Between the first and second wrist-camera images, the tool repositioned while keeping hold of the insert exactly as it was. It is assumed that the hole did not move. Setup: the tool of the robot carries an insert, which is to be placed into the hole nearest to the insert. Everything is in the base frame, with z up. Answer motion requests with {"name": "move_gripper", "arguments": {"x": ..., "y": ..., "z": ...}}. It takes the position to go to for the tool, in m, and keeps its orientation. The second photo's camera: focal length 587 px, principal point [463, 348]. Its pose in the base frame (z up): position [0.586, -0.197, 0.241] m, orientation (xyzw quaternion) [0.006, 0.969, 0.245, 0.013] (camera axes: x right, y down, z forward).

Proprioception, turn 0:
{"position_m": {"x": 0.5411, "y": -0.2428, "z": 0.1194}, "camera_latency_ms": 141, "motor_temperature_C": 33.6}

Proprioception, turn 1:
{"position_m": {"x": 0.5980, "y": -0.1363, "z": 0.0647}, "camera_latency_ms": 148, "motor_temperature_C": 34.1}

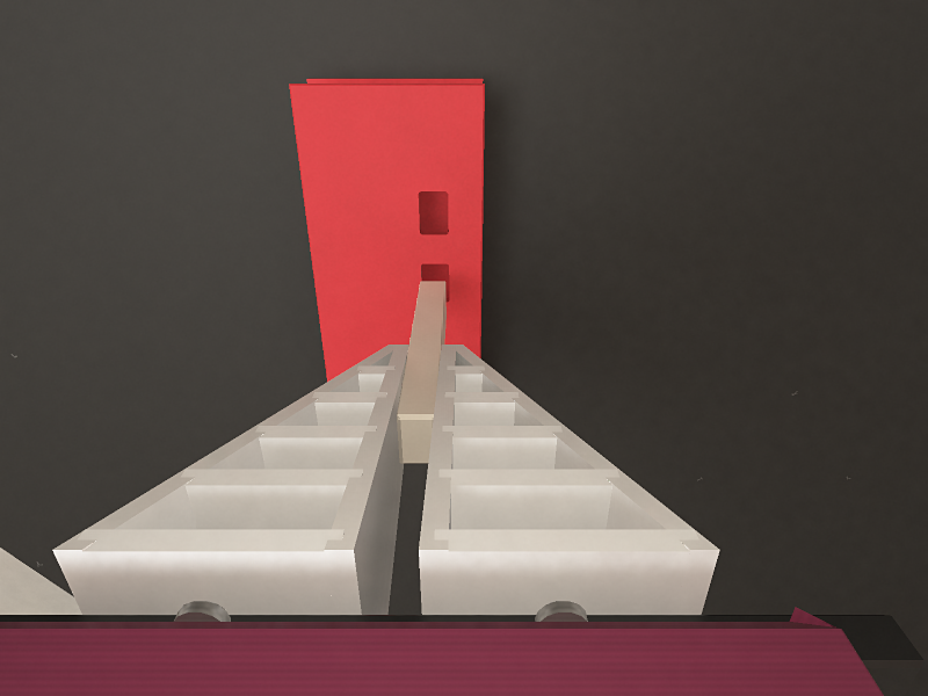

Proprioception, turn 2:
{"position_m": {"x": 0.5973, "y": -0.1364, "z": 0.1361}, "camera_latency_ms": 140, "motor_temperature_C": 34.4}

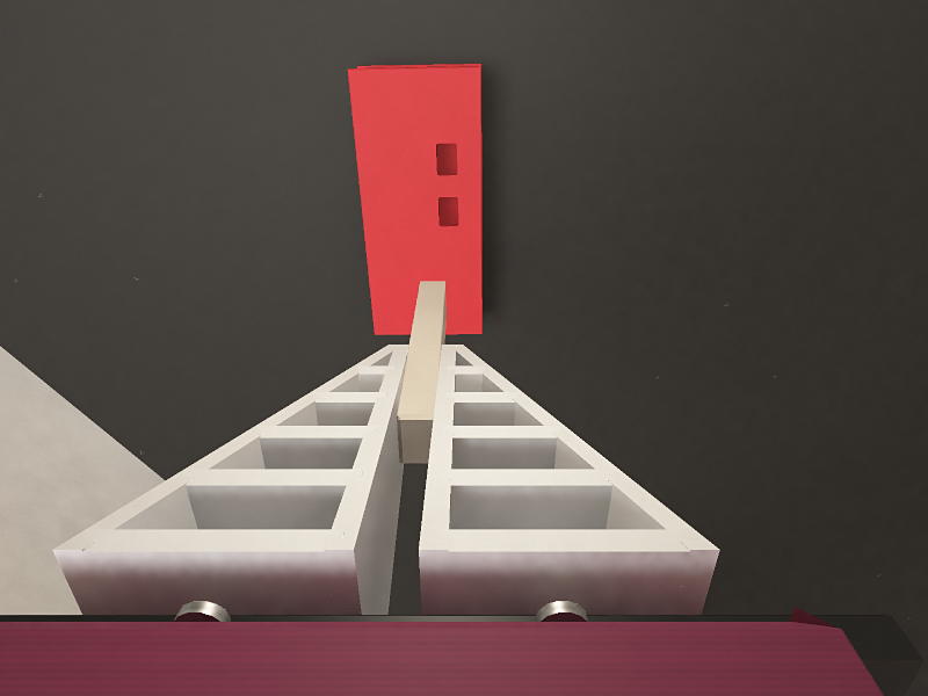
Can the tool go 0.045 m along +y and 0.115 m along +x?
{"name": "move_gripper", "arguments": {"x": 0.7123, "y": -0.0914, "z": 0.1361}}
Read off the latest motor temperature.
34.4 C
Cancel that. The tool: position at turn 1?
{"x": 0.5980, "y": -0.1363, "z": 0.0647}
